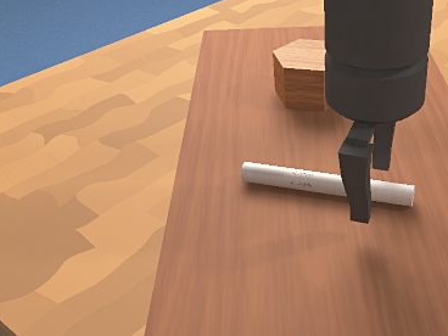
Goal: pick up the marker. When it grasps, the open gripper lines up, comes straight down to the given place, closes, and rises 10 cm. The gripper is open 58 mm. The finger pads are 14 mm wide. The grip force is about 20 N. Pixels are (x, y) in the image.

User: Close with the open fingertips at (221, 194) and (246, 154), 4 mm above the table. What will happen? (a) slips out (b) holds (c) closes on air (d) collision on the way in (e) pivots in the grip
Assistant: c
